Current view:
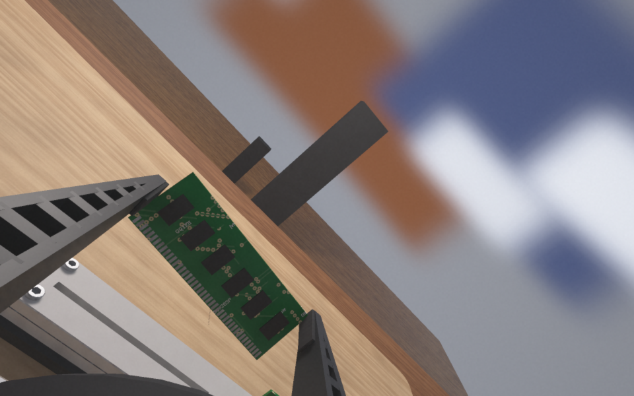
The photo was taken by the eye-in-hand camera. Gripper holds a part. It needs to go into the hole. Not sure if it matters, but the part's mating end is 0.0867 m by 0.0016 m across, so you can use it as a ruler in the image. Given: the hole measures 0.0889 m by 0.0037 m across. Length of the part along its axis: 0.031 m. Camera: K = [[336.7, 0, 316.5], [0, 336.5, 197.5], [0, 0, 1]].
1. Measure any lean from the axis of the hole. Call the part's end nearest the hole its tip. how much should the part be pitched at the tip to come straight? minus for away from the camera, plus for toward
-21°
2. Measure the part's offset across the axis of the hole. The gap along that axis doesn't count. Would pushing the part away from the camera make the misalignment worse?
No
